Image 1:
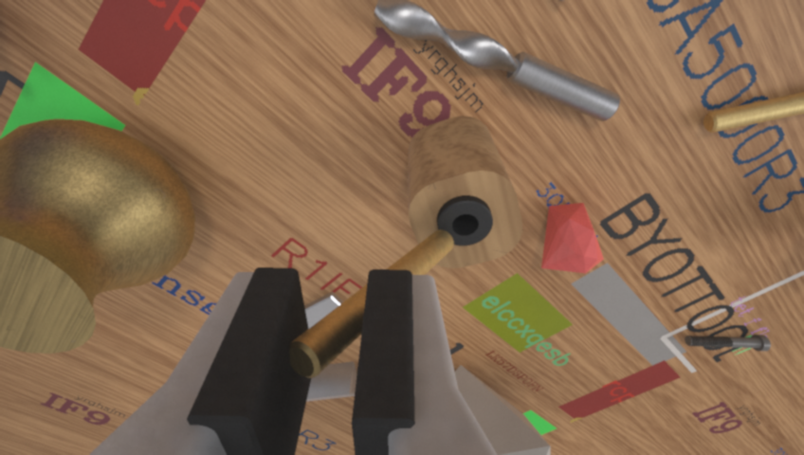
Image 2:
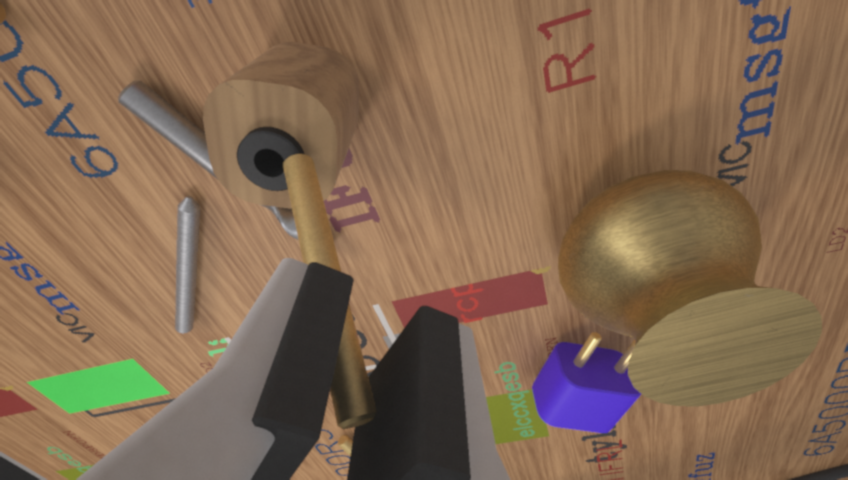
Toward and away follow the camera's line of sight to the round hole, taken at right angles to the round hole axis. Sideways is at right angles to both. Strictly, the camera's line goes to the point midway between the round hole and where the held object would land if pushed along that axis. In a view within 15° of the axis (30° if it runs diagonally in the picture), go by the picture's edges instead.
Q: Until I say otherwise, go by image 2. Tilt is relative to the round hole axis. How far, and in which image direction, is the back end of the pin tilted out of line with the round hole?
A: 30.3° to the right
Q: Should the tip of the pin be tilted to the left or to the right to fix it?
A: The tip should be tilted to the right.
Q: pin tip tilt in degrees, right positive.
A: -30.3
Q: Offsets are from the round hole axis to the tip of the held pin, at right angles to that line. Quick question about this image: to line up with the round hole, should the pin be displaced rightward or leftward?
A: It should be displaced leftward.
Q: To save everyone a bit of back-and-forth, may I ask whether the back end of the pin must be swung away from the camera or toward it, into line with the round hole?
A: Toward
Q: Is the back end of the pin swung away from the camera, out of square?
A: Yes
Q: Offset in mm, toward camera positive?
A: 5.2 mm
